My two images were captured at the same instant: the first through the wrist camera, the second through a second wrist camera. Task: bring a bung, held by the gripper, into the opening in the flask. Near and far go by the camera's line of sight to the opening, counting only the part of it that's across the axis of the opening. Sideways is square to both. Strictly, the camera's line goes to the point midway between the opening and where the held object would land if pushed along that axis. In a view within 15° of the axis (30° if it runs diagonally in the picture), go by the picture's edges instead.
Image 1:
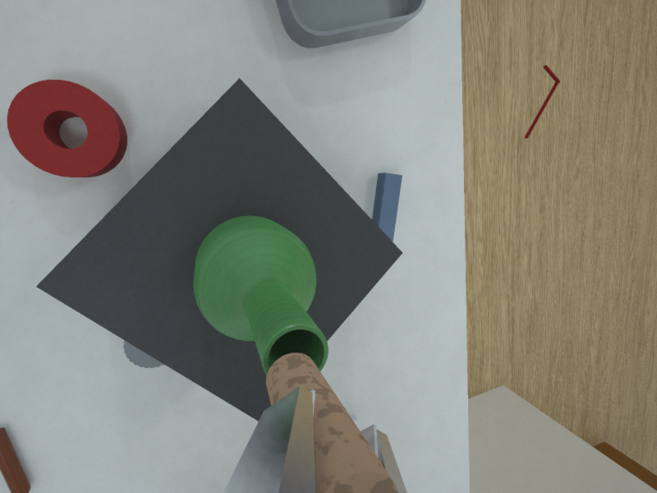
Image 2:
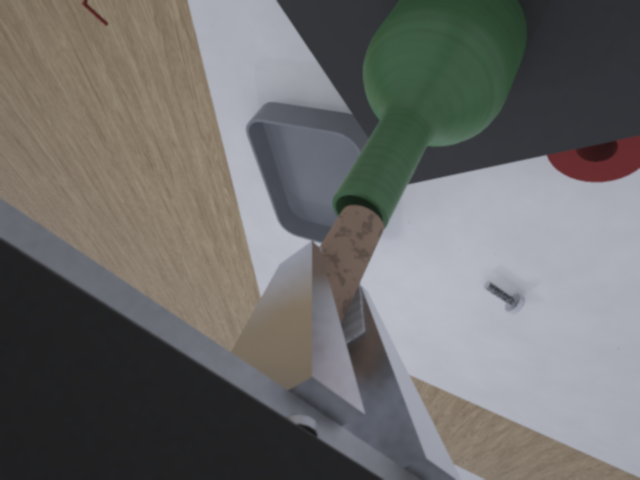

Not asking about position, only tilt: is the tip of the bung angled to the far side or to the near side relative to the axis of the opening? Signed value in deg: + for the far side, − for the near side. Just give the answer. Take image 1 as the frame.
0
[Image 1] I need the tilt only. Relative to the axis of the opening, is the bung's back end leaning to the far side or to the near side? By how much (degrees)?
0 degrees
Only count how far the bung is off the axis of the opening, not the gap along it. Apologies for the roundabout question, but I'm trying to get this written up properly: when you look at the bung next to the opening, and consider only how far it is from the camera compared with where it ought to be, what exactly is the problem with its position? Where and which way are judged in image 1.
It's too far from the camera
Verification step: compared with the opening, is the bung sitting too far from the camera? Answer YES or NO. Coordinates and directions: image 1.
YES
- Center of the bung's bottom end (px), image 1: (291, 377)
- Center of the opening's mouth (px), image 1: (296, 356)
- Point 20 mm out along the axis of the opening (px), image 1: (323, 407)
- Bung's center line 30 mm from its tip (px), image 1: (339, 484)
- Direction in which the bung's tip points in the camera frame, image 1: [-0.33, -0.18, 0.92]
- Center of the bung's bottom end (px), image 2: (362, 221)
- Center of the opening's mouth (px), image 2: (358, 213)
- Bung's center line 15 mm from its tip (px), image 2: (338, 266)
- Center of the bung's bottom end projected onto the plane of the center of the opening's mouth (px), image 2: (368, 211)
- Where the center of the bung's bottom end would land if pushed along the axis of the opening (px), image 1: (288, 368)
